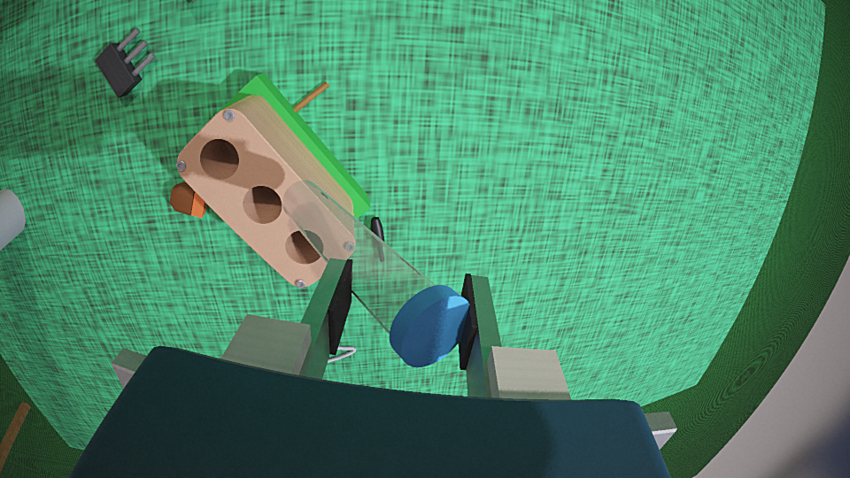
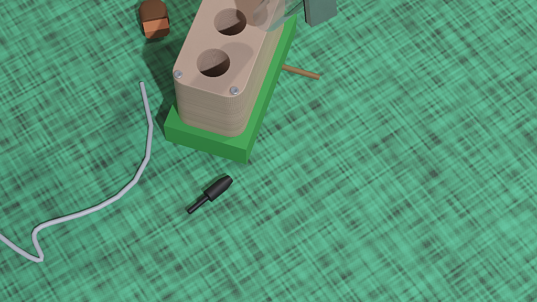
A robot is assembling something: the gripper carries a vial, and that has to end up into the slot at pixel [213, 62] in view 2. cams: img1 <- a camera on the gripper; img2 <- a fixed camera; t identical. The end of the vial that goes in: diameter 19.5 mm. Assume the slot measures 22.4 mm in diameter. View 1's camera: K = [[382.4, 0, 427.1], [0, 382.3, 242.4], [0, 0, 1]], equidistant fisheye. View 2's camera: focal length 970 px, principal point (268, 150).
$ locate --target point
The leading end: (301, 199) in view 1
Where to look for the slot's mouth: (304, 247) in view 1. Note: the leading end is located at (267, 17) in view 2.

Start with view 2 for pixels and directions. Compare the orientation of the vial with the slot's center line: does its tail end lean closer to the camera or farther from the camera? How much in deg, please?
Closer, 22°
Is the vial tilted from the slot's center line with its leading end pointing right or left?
Left
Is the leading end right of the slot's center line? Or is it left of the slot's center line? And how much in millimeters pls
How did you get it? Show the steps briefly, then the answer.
Leading end at (267, 17), slot at (213, 62)
Gap along the axis ≈ 25.9 mm
Pushed straight in, it lands at (266, 39)
Its miss has a component of 53.9 px right
Scale that way ≈ 1.5 px/mm
Offset = 53.9 / 1.5 = 35.9 mm
Answer: Right, 35.9 mm
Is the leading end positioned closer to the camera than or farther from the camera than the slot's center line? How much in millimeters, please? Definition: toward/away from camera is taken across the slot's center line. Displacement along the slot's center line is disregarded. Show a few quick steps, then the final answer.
View 2: leading end at (267, 17), slot at (213, 62)
View 1: leading end at (301, 199), slot at (304, 247)
Let g be the gap along the axis, d the offset away from view 2's camera, and s the offset to the right in view 2
s ≈ 36.0 mm
In view 2 it looks 26.9 mm out along the axis: 0.53 g + 0.85 d - 0.04 s = 26.9
In view 1 it looks -21.5 mm out along the axis: 0.5 g - 0.28 d - 0.82 s = -21.5
Solving: g = 25.7 mm, d = 17.3 mm
Answer: Farther, 17.3 mm
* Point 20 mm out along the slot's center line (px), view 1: (301, 266)
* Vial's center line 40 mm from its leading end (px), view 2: (282, 3)
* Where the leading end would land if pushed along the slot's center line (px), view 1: (306, 180)
